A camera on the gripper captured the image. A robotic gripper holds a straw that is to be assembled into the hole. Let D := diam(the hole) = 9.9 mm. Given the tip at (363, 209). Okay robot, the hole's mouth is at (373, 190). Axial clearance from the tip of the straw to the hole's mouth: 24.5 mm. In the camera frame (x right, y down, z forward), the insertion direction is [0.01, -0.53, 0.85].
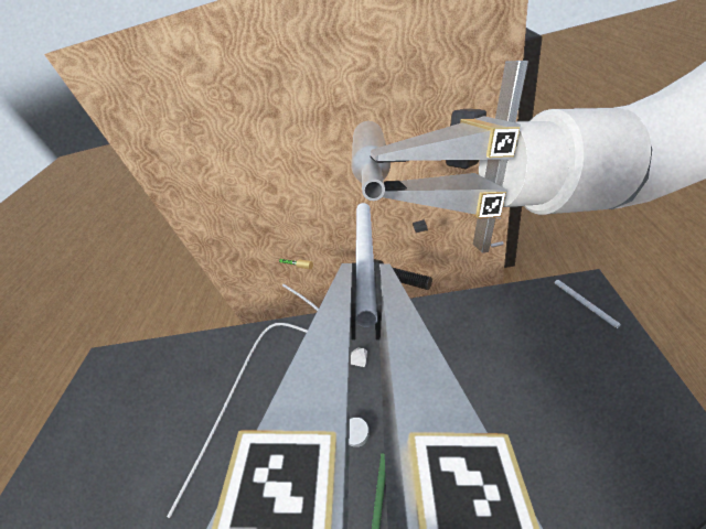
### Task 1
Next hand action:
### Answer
Move the straw 6 mm right. Then guide it straight in.
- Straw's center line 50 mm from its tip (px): (364, 260)
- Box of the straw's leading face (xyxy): [357, 203, 370, 215]
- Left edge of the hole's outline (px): (364, 190)
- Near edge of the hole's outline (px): (373, 181)
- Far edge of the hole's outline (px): (373, 198)
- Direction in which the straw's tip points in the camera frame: [0.01, -0.53, 0.85]
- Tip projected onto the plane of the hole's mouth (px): (363, 192)
